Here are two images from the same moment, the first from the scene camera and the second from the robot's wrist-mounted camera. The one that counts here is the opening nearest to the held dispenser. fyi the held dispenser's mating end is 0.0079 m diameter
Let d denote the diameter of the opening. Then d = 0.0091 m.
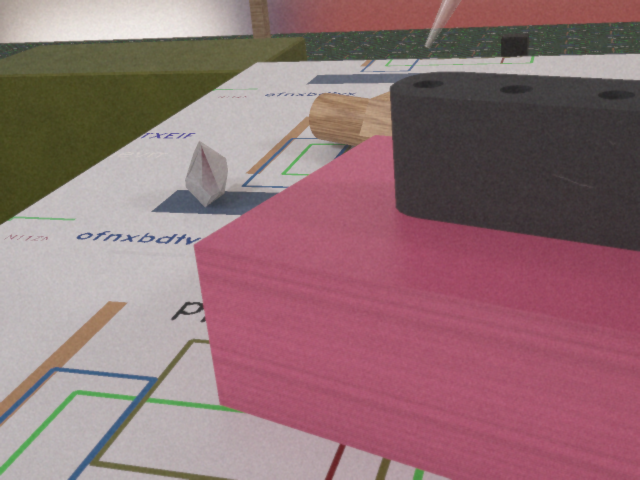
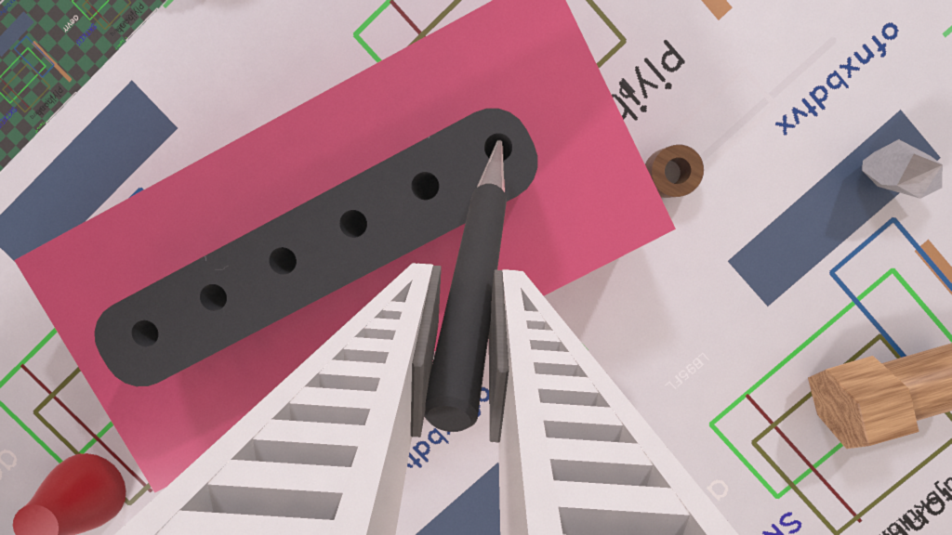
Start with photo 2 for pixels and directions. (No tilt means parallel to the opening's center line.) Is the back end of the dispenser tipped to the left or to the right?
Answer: left
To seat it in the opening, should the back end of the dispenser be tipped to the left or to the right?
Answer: right
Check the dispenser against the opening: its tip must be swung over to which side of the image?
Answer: Left
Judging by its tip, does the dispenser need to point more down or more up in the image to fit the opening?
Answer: down
